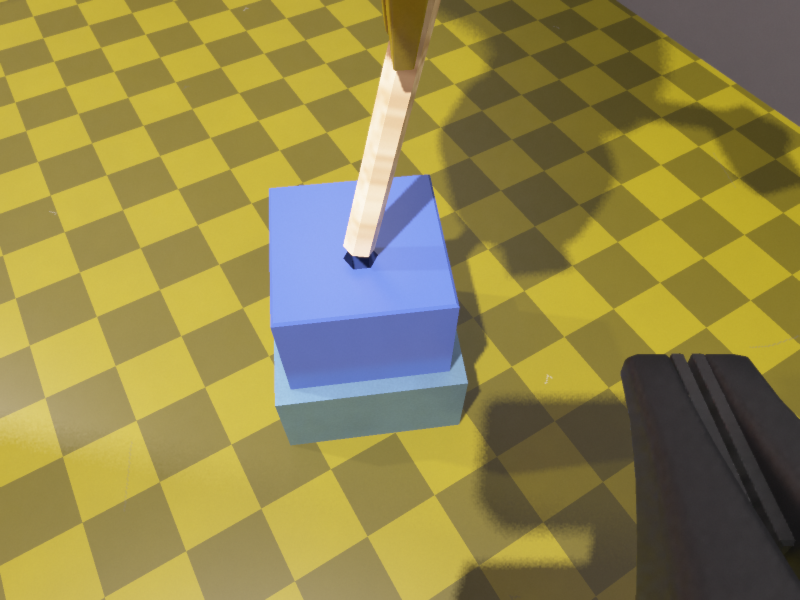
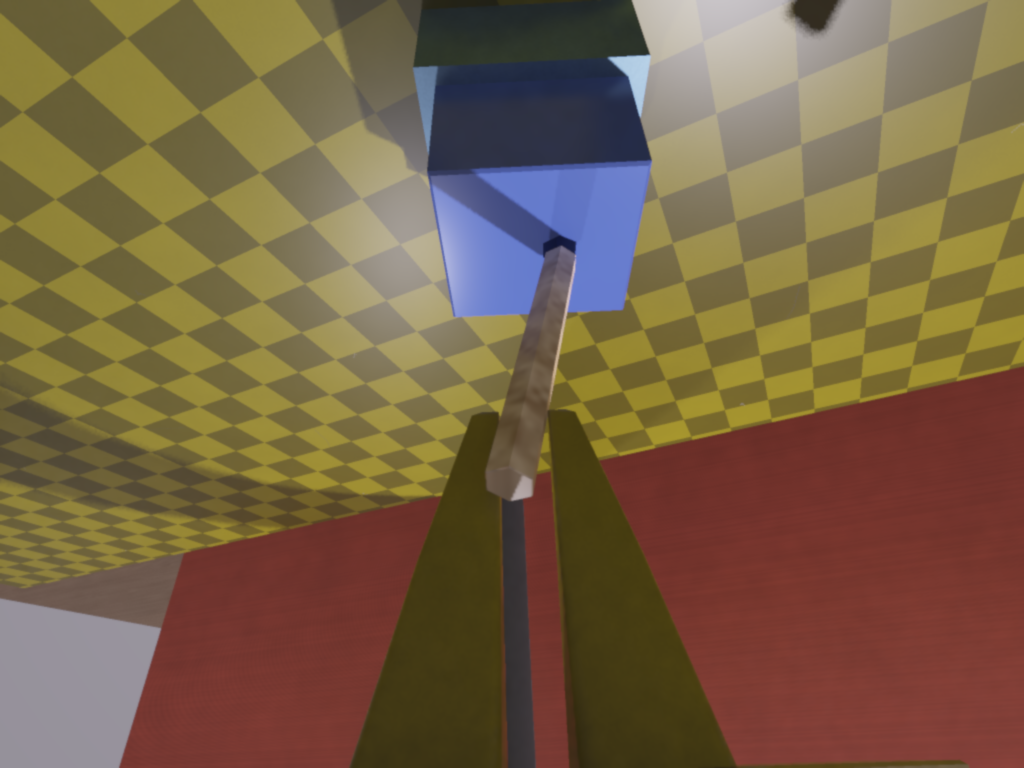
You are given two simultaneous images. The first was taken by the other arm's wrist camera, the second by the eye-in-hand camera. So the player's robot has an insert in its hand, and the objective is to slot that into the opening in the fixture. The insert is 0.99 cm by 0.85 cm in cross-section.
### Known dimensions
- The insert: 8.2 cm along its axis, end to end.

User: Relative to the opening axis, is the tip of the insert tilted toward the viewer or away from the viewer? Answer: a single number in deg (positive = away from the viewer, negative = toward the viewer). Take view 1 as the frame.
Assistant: -12

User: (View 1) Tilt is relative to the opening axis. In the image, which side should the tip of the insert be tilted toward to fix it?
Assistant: Right

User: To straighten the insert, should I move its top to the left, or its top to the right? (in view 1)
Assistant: Top to the left
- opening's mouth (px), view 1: (360, 256)
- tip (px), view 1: (358, 248)
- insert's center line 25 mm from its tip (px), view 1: (375, 179)
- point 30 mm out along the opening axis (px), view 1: (355, 188)
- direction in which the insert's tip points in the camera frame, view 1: [-0.24, 0.72, 0.65]
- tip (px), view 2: (560, 261)
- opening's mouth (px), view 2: (559, 249)
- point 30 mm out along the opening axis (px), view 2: (568, 329)
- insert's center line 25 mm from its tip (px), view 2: (549, 308)
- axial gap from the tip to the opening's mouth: 4.3 mm
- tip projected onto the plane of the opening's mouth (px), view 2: (559, 250)
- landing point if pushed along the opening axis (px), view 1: (359, 256)

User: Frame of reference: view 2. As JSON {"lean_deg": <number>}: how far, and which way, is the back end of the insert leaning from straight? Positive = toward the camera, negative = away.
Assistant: {"lean_deg": 16}

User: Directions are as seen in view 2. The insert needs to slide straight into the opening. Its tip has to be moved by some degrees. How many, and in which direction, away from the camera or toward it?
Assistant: 16 degrees, toward the camera.
